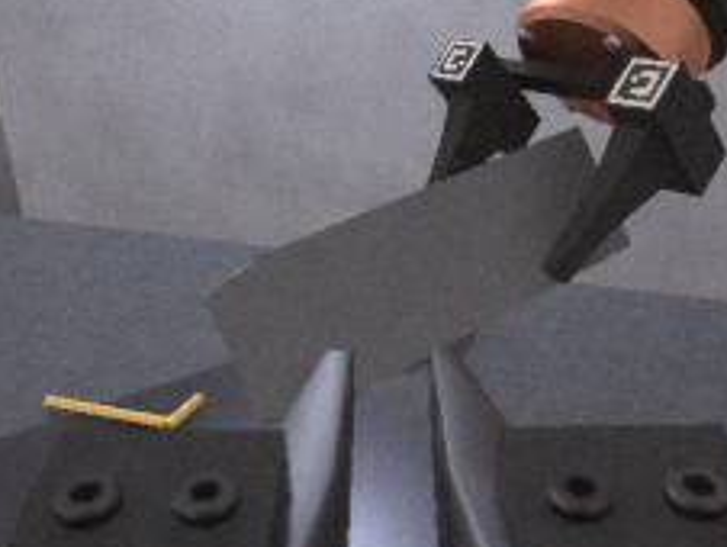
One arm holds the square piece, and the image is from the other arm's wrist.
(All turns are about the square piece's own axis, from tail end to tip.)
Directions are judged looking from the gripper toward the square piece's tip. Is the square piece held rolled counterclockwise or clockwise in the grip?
clockwise

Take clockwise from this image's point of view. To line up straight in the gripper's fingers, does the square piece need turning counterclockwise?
no

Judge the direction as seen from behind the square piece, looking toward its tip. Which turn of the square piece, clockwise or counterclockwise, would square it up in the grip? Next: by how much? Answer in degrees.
counterclockwise, 30°
